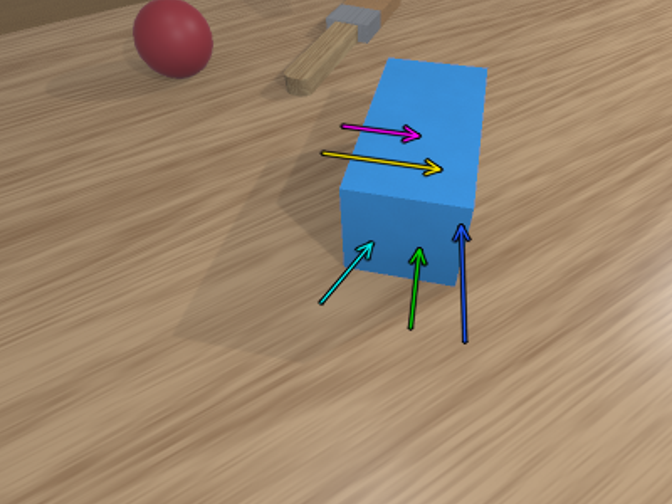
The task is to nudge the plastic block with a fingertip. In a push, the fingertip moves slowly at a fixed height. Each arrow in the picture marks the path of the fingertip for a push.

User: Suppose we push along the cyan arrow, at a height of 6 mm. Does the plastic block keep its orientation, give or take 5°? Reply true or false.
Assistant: true
